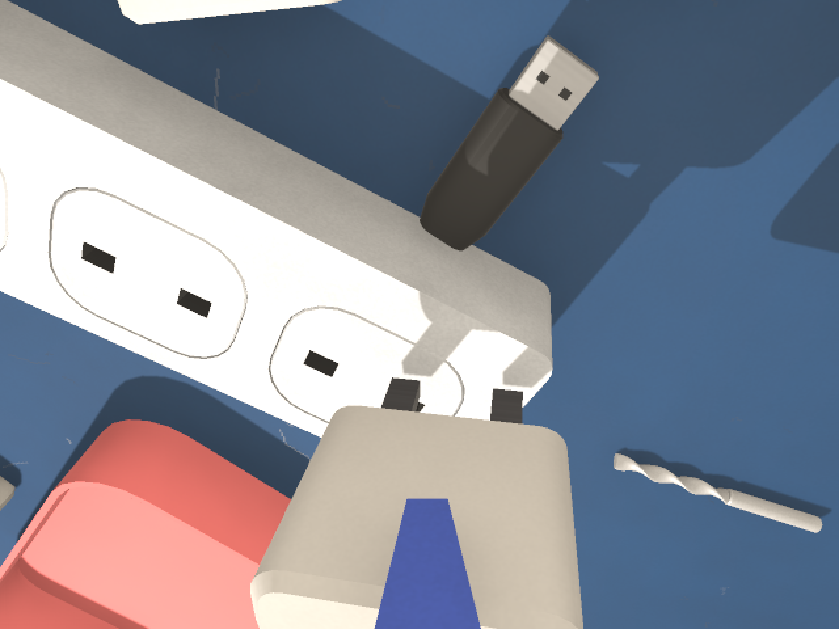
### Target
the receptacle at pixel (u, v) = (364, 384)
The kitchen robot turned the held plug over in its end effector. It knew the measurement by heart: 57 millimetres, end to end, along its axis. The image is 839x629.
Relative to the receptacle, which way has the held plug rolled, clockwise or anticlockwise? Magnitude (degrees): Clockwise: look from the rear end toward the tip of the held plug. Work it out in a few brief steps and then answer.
Across its tip, its midline runs from [392, 383] to [521, 397]
Matched to the receptacle, that would run from [399, 360] to [512, 420]
So it's rolled about 27° anticlockwise
Answer: Anticlockwise, 27°
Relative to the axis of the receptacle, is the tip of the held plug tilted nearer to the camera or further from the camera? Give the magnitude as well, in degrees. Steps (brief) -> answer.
If it were straight, the held plug would be seen about 43° from end-on
It's seen about 36° from end-on
Its rear end leans 43 - 36 = 7° nearer to the camera, so its tip points further from the camera
Answer: Further, 7°
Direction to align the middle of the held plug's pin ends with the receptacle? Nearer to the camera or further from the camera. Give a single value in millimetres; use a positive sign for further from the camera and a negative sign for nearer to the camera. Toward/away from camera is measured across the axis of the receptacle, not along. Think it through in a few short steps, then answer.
Tip at [456, 390], receptacle at [364, 384]
Gap along the axis ≈ 2.5 mm
Pushed straight in, it lands at [457, 382]
Its miss has a component of 26.3 px nearer to the camera
Scale that way ≈ 3.22 px/mm
Offset = 26.3 / 3.22 = 8.2 mm
Answer: 8.2
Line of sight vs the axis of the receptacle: 45°
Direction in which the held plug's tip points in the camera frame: [0.17, -0.46, 0.87]
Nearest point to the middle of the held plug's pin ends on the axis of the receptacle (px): [361, 391]
